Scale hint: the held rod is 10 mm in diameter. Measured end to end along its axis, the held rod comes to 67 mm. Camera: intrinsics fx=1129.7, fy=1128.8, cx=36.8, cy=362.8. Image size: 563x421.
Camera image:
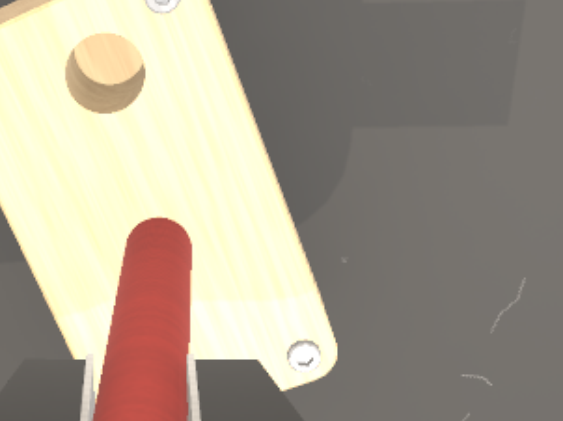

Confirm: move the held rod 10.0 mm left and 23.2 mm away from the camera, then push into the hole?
Not yet. That move goes the wrong way. Tilt the held rod's tail end 2.1° right, pivoting on its tip. Shift the held rod 10.0 mm left and 23.2 mm towards the camera. Then push it straight in.

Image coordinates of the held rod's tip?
[158, 249]

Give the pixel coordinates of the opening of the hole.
[104, 73]

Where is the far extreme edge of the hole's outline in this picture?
[102, 113]

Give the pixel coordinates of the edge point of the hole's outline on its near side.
[107, 32]

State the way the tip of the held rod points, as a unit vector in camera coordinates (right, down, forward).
[0.13, -0.42, 0.90]

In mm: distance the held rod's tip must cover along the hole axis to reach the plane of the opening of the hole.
Unclear when looking along the axis: about 4 to 22 mm. A side view would help.

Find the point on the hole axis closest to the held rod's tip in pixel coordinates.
[101, 90]

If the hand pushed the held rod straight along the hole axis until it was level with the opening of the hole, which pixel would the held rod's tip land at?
[158, 224]

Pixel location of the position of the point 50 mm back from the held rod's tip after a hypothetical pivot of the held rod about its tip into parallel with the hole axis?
[158, 406]
